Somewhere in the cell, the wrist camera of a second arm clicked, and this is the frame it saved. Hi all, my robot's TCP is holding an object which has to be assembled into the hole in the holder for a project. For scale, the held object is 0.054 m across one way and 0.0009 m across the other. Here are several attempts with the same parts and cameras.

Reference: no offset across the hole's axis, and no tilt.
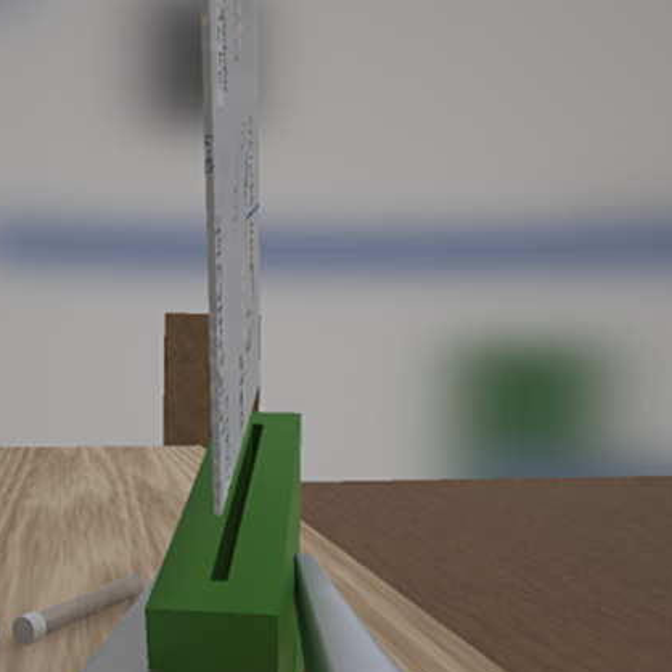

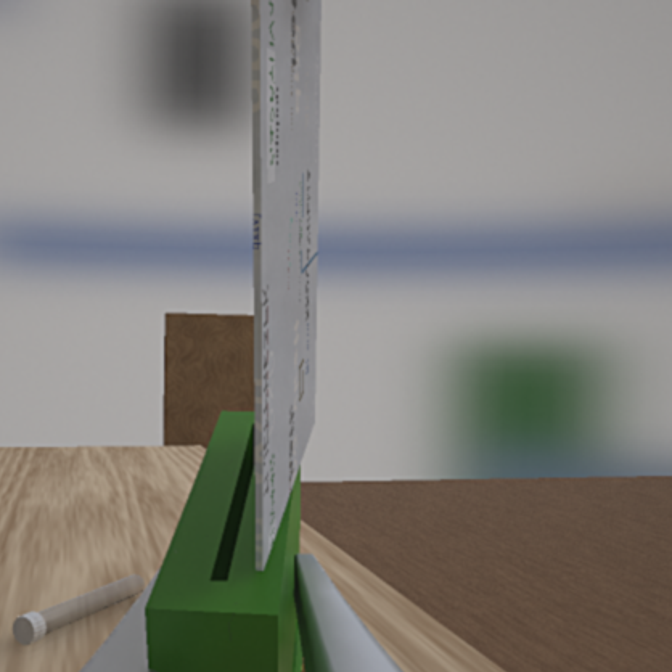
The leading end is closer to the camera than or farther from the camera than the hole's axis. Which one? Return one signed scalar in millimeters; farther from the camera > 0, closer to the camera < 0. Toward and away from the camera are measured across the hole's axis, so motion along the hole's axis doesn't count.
0.9
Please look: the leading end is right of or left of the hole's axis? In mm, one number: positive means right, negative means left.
7.5
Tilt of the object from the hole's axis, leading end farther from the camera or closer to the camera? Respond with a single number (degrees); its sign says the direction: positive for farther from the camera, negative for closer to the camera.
0
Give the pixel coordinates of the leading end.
(291, 482)
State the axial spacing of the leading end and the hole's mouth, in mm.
0.1 mm

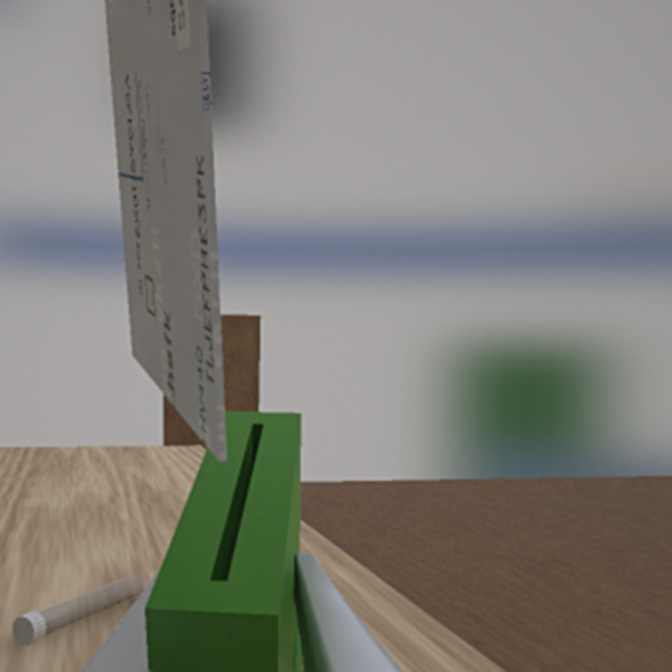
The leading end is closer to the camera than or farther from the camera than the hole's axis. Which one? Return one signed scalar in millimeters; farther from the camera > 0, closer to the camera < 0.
0.8
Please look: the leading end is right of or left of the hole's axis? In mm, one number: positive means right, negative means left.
-10.6
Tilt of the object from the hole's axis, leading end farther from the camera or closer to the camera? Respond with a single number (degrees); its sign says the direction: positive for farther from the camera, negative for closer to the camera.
-1
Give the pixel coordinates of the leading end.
(170, 399)
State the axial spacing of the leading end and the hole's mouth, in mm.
14.2 mm

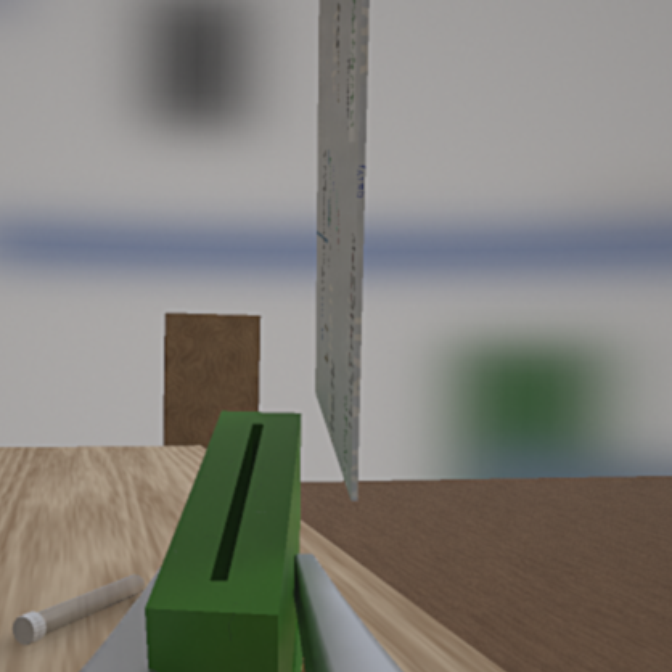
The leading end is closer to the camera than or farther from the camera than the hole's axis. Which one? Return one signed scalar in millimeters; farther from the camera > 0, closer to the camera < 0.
12.7
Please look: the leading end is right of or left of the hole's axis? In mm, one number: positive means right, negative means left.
14.3
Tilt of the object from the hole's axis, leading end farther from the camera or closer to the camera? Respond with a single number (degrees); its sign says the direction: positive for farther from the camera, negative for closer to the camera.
-3
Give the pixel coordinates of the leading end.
(332, 437)
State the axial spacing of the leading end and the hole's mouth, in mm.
3.3 mm

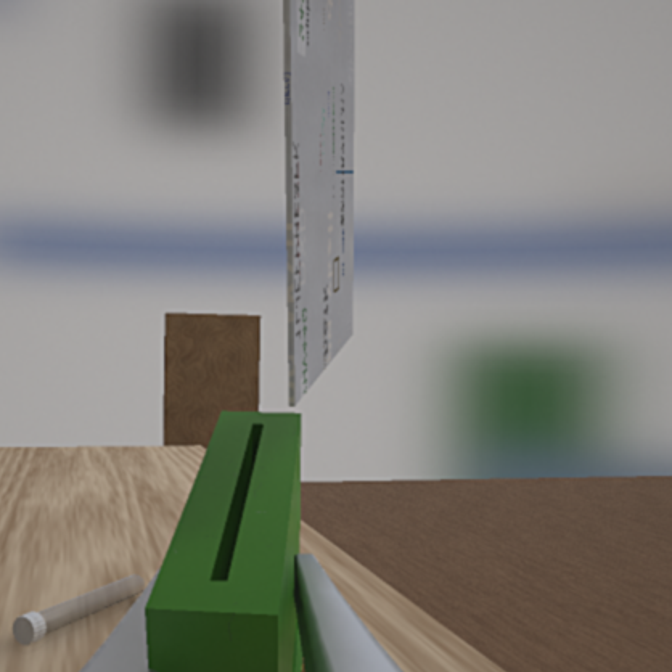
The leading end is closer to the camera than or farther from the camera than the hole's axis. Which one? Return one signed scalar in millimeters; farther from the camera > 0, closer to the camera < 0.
18.7
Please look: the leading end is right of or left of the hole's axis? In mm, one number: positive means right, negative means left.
13.5
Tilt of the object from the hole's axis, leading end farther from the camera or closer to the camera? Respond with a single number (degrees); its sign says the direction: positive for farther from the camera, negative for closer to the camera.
-4
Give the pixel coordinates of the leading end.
(326, 364)
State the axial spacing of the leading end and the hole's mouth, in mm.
14.1 mm

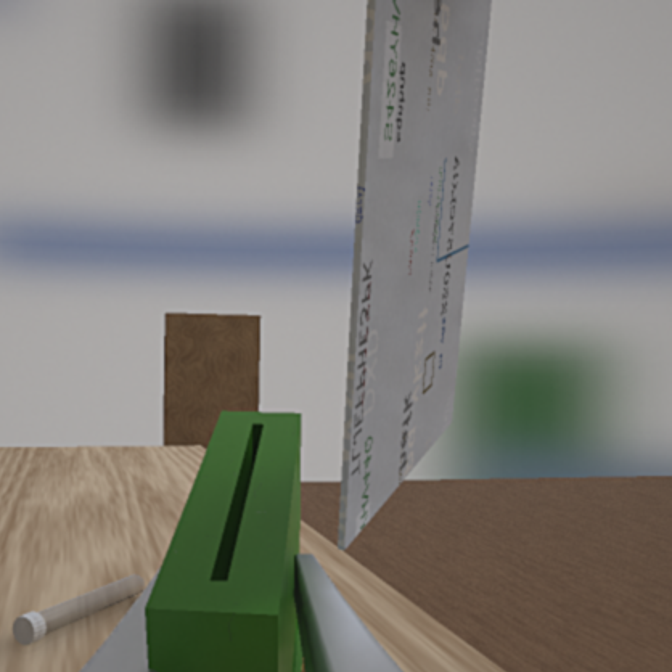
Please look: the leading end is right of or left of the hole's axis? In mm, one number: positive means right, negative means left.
24.6
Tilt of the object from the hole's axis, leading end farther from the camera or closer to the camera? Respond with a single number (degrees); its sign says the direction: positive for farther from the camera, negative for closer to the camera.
-1
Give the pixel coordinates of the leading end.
(405, 475)
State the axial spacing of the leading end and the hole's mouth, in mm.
2.2 mm

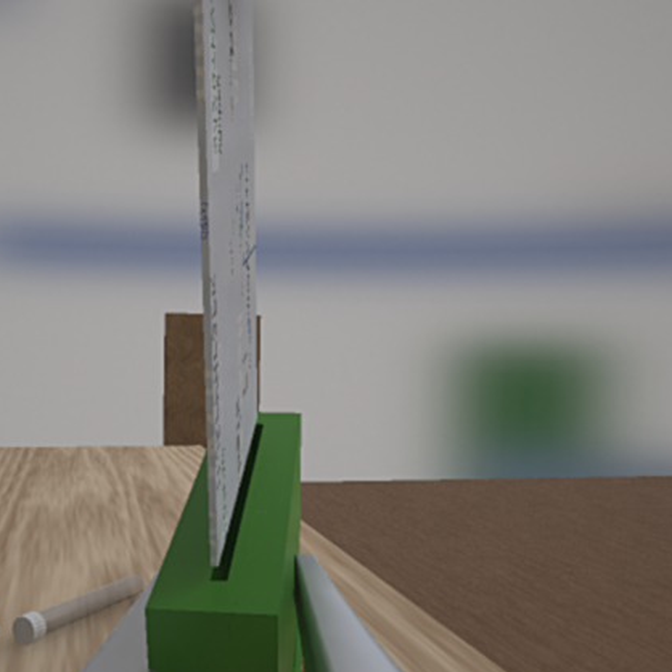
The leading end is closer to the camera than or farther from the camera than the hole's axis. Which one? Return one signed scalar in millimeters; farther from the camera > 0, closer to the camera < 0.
0.1
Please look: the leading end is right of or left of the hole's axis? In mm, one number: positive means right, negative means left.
-0.5
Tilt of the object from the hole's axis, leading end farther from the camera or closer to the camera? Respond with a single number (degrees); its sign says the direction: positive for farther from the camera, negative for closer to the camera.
0
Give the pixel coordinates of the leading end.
(238, 477)
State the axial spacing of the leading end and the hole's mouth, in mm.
1.5 mm
